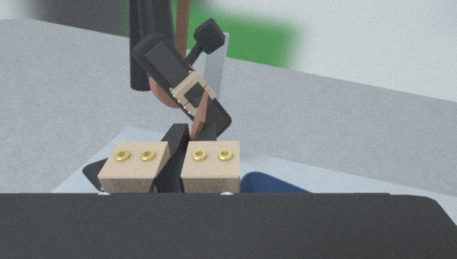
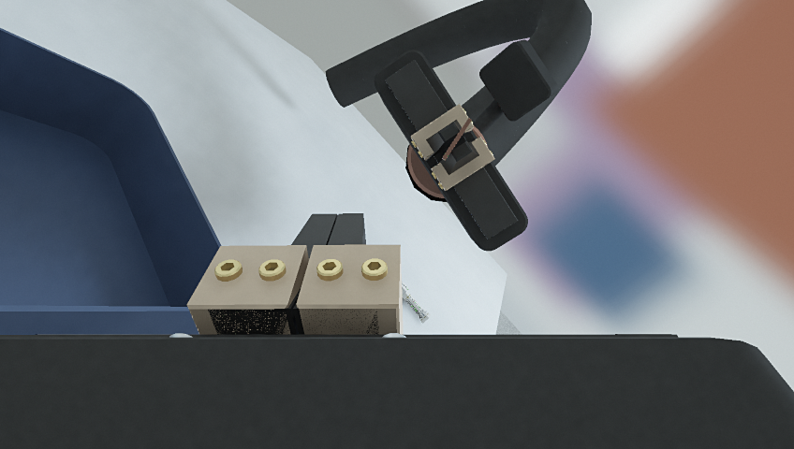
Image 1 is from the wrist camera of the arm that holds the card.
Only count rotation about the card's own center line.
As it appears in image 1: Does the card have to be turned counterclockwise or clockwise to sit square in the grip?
counterclockwise

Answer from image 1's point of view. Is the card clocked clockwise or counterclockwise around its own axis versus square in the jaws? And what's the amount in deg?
clockwise, 23°

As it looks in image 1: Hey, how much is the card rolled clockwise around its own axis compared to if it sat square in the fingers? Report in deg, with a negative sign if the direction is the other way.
23
